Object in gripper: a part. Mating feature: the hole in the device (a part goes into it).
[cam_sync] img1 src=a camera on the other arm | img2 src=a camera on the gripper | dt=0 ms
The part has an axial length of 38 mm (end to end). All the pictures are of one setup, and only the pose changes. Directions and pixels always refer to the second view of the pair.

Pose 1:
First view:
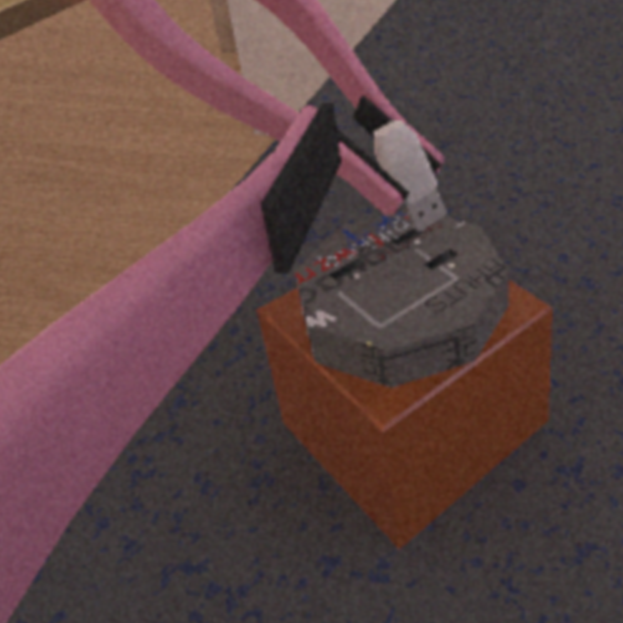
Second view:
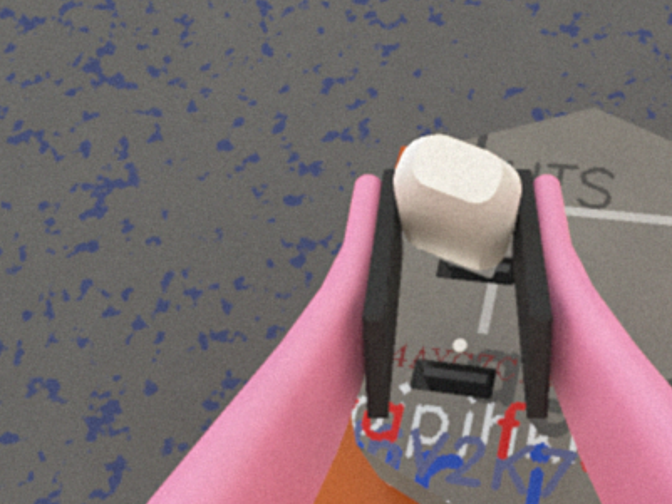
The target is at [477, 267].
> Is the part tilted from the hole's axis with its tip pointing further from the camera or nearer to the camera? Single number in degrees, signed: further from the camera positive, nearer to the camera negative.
17
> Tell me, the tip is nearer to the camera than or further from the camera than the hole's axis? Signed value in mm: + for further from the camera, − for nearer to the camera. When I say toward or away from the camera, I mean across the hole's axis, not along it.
-4.1
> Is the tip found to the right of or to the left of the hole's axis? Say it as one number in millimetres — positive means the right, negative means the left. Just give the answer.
-2.0
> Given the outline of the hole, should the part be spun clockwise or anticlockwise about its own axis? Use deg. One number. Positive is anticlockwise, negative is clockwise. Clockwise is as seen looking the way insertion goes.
11
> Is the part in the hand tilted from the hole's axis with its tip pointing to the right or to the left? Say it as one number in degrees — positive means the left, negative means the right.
4
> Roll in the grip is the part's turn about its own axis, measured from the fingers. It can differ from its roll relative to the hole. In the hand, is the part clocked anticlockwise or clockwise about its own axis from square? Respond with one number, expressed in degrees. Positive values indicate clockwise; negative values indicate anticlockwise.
21

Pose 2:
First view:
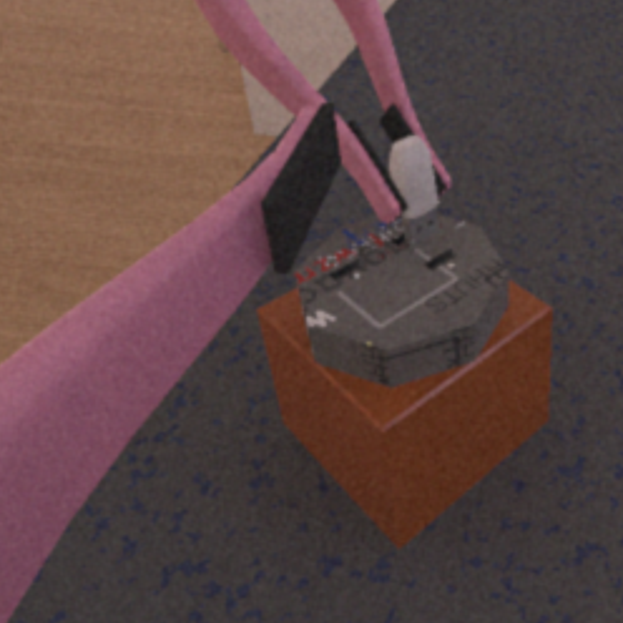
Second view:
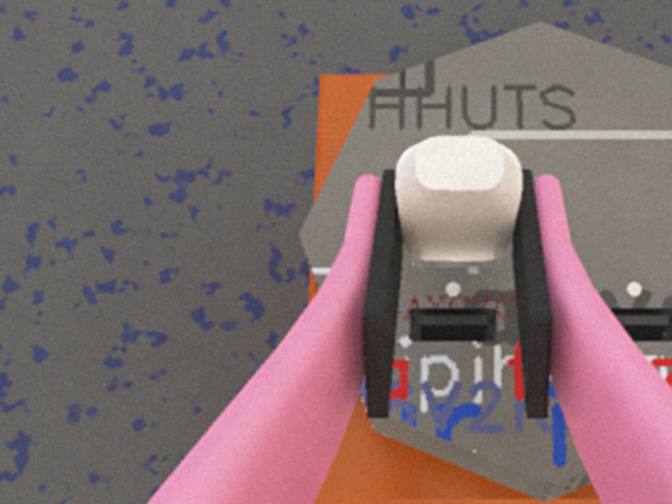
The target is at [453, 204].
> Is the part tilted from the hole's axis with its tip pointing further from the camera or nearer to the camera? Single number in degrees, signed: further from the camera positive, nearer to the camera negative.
6
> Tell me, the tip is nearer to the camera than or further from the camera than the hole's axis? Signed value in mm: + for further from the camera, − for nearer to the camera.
-9.2
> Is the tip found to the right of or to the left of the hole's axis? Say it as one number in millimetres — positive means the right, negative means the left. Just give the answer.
0.3
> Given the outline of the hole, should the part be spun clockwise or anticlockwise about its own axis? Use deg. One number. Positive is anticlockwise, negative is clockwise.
0
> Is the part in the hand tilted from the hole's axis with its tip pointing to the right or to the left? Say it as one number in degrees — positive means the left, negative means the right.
1
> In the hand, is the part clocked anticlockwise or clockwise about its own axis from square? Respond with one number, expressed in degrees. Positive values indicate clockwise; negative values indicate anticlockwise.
0

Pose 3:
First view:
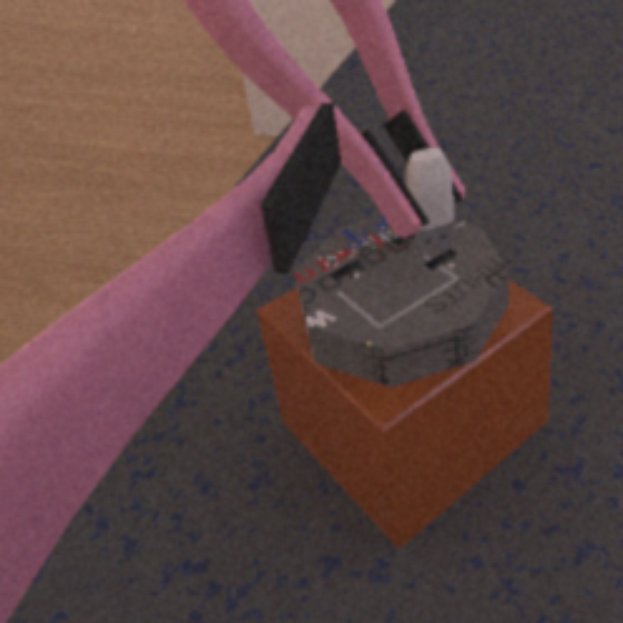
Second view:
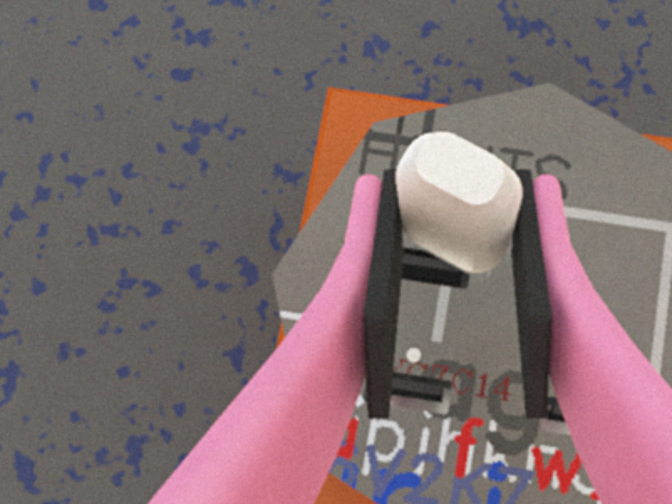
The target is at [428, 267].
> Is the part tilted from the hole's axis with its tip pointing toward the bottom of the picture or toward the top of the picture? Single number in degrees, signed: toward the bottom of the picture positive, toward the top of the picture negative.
0
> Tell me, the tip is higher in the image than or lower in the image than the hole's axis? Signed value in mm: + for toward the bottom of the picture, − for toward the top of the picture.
-0.8
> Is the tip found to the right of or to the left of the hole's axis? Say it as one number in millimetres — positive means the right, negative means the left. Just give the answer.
4.0
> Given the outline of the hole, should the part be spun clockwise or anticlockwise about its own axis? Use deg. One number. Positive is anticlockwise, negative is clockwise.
20
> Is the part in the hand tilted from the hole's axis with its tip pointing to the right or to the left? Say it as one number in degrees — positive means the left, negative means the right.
1
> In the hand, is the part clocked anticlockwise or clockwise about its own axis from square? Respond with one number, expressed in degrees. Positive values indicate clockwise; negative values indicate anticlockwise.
29

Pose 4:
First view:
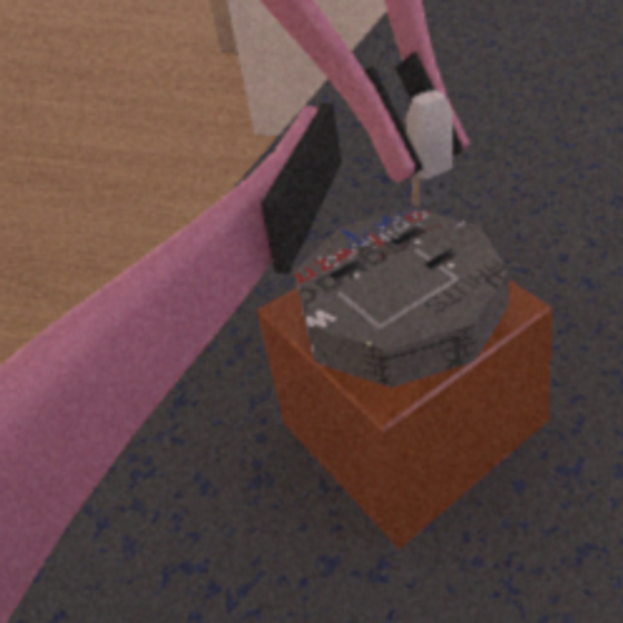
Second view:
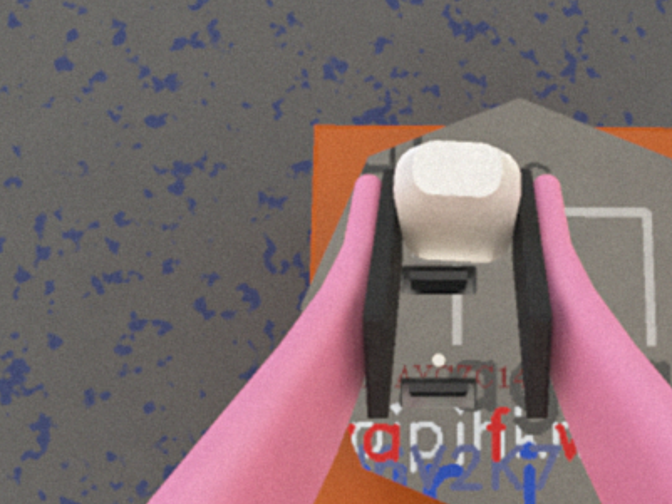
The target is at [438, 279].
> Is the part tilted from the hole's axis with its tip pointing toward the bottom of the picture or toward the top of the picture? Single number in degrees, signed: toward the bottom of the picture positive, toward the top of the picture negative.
2
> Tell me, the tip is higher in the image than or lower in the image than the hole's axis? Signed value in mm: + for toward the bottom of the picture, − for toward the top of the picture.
0.3
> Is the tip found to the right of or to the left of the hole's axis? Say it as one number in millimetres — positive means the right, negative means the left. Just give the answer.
2.4
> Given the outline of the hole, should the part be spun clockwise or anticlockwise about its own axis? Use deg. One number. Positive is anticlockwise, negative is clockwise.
3
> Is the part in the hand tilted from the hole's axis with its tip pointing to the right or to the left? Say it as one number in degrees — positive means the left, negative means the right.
-1
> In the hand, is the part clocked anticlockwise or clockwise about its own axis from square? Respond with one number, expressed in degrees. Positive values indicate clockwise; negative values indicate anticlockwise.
3

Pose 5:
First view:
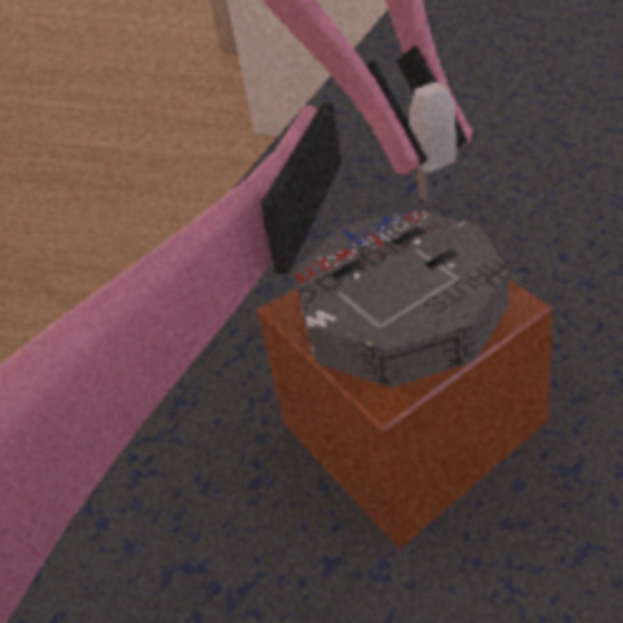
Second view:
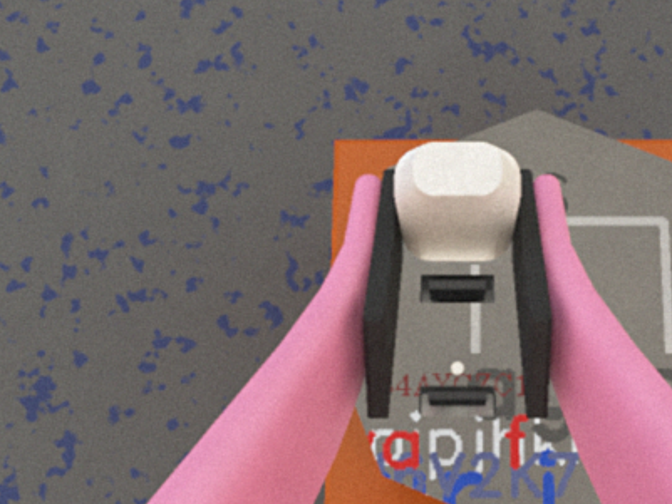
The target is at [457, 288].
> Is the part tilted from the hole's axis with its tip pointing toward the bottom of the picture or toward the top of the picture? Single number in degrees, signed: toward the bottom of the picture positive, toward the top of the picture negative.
0
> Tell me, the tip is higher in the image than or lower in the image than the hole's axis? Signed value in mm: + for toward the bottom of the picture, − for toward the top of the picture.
0.0
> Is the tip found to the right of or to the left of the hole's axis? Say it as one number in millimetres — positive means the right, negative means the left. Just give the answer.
0.0
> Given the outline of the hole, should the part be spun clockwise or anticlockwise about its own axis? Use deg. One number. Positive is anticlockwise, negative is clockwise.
0
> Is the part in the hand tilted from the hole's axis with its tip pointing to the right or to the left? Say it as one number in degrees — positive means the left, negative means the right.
0
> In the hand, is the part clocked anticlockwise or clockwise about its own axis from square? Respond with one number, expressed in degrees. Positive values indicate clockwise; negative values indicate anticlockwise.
0

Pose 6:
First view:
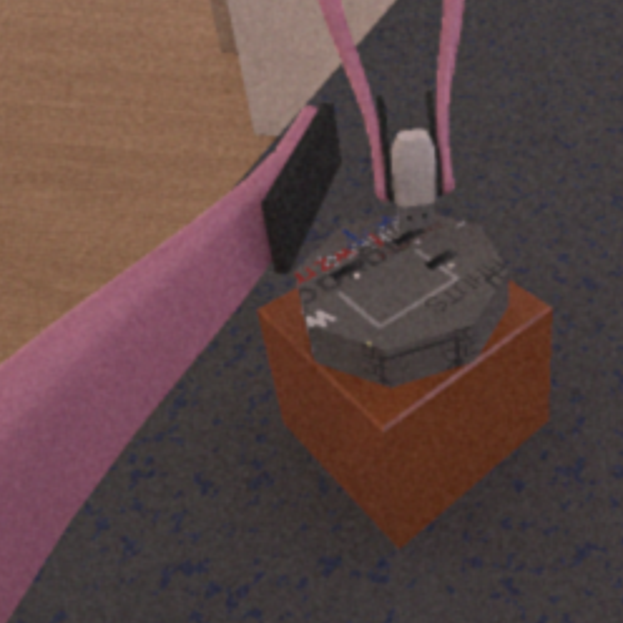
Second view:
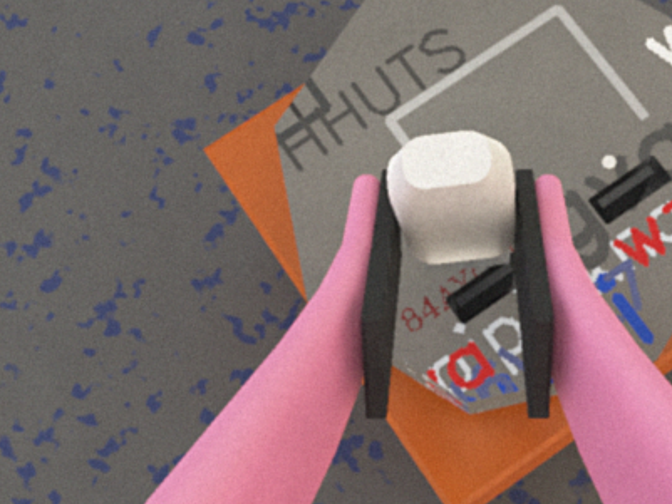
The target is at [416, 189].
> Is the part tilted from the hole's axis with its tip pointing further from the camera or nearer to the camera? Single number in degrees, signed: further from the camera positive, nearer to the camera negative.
-2
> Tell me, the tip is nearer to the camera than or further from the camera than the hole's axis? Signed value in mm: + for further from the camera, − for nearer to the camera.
-12.7
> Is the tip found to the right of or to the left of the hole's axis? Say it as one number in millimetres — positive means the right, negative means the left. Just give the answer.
5.6
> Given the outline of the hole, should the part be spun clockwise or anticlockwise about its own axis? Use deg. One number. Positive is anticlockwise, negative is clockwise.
29
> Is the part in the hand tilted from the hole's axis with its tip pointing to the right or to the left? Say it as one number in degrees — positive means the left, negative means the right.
-2
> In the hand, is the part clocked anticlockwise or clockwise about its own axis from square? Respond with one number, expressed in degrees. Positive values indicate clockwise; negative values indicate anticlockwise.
-6
